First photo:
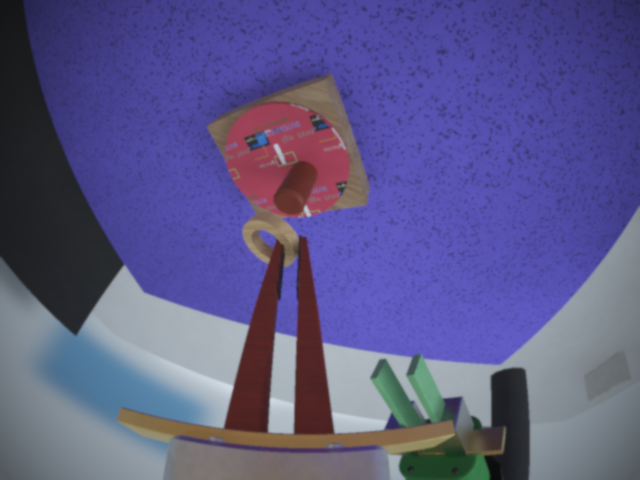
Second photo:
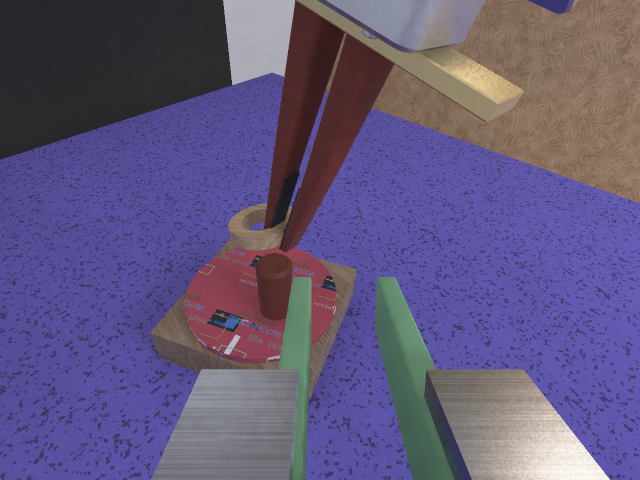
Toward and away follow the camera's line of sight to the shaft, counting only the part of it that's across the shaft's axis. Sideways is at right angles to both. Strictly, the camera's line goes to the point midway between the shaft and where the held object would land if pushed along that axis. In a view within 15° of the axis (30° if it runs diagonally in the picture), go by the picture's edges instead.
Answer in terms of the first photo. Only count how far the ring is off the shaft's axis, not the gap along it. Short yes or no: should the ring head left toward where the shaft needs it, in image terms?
Yes
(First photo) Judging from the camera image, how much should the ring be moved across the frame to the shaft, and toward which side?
1.6 mm toward the left
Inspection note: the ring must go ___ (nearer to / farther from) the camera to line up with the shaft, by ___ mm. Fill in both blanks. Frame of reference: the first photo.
Nearer to, 4.2 mm
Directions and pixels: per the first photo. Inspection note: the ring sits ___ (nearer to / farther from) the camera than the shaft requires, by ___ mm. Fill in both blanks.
Farther from, 4.2 mm
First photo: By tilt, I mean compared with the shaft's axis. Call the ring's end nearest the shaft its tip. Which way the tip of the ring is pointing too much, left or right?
It points too much to the right.
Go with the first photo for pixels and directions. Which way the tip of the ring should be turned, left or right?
It should be turned to the left.
